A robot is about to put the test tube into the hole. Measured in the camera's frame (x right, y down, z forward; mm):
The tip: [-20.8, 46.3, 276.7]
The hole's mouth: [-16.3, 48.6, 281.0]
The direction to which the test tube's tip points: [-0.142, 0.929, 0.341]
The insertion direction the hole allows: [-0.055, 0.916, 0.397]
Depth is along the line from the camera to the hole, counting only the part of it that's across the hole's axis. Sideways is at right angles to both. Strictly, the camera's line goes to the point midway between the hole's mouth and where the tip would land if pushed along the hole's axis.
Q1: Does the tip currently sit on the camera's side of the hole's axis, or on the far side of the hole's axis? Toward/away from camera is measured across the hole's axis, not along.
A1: camera's side
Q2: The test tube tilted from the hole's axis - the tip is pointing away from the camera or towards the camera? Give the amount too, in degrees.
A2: 3° towards
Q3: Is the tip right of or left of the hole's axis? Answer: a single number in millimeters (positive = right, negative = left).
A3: -4.8
